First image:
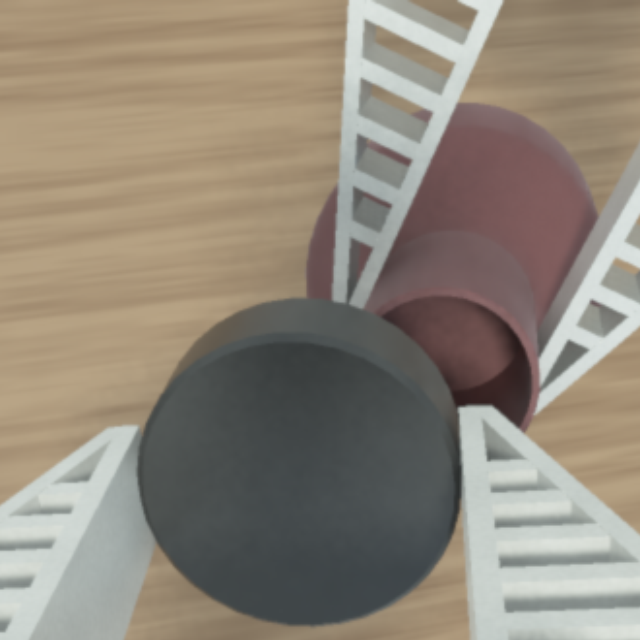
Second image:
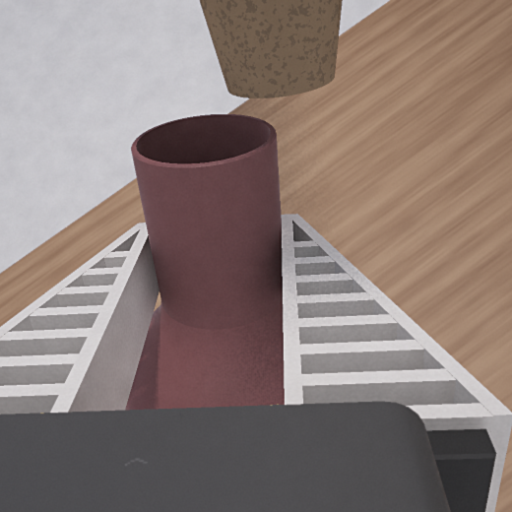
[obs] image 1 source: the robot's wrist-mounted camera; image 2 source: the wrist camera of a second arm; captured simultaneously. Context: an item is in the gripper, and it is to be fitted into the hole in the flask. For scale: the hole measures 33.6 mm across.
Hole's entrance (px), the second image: (203, 137)

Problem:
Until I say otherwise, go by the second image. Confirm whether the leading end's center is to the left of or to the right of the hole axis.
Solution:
Right

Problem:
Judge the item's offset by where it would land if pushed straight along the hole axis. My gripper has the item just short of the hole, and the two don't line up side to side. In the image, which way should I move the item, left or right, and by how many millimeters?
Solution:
Left, 20.0 mm

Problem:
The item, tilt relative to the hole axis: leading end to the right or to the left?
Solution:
Right
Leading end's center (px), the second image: (280, 82)

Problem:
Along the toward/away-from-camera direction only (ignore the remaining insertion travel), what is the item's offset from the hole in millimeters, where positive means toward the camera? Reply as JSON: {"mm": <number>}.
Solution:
{"mm": -1.5}

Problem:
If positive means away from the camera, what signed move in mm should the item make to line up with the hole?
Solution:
-1.5 mm
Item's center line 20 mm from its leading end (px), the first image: (315, 419)
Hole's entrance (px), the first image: (439, 386)

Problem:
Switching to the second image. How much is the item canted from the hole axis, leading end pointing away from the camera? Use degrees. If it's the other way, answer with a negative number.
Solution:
-1.1

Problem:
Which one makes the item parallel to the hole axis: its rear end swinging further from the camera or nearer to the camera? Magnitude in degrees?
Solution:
1.1° nearer
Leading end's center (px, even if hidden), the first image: (326, 374)
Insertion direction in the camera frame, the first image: [0.13, -0.48, 0.87]
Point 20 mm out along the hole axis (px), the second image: (192, 53)
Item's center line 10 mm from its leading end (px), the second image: (276, 37)
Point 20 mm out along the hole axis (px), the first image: (434, 425)
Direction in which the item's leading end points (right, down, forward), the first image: [0.09, -0.51, 0.86]
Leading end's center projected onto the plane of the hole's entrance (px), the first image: (334, 355)
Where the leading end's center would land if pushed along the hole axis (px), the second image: (283, 127)
